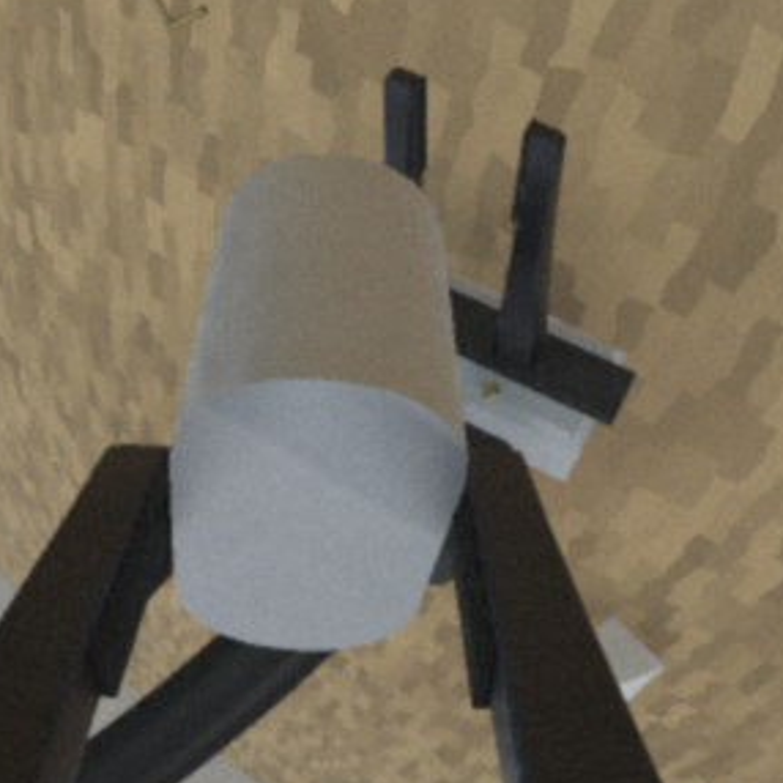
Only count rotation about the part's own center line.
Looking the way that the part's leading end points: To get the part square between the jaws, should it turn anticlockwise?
Yes
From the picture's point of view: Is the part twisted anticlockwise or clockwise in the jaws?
Clockwise
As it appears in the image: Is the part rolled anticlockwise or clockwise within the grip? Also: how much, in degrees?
Clockwise, 8°
